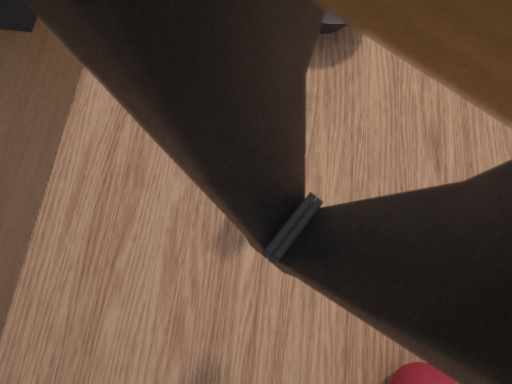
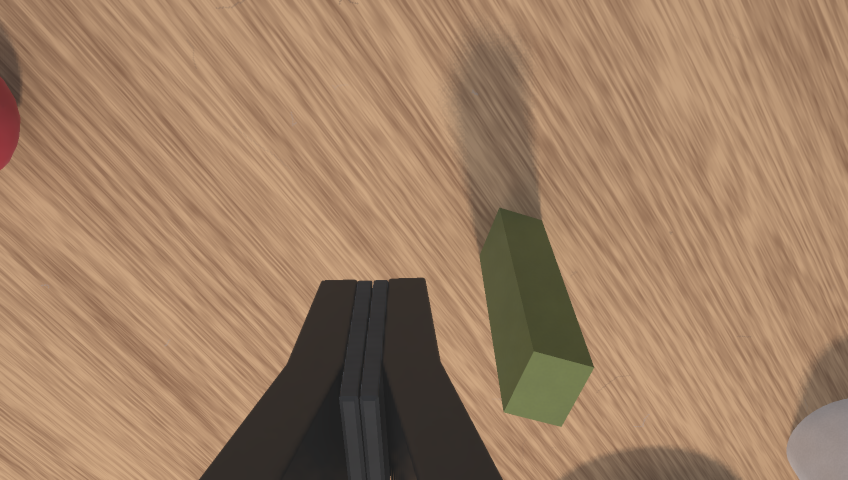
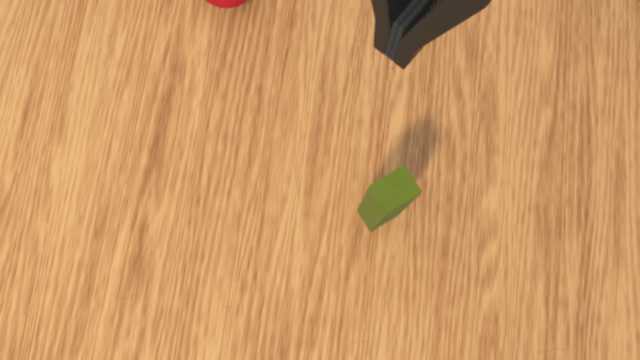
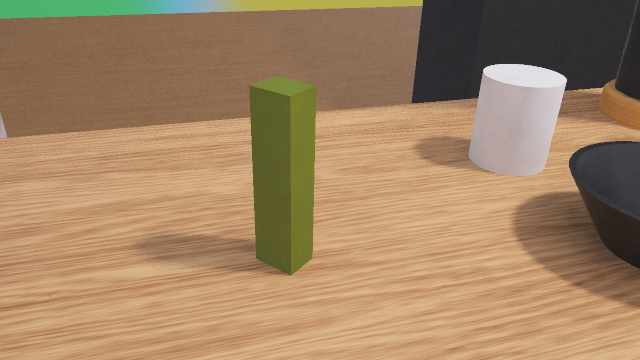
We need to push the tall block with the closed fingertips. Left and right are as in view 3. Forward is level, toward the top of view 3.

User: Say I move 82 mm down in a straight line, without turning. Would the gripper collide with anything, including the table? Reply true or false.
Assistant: false
